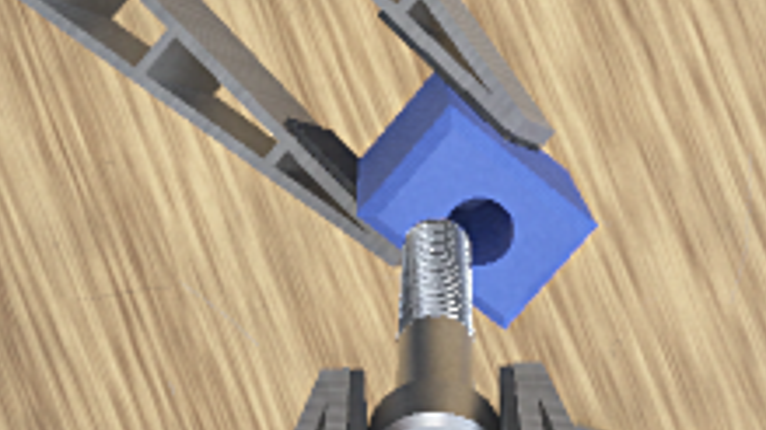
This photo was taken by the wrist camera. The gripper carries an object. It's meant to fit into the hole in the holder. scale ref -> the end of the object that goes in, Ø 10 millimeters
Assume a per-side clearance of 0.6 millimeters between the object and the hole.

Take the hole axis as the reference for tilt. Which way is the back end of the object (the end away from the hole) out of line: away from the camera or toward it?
Away from the camera
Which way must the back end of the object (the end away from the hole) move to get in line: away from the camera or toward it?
Toward it
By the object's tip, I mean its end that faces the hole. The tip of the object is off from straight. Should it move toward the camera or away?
away
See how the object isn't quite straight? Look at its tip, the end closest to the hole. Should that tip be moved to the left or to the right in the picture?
Left
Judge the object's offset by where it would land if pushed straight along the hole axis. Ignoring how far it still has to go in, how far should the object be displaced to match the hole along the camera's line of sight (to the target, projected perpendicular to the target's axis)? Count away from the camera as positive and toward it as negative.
+3.0 mm
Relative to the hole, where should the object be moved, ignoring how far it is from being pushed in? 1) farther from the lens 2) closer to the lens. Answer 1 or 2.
1
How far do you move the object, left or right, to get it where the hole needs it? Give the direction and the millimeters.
6.7 mm right
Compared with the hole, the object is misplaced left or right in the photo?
Left
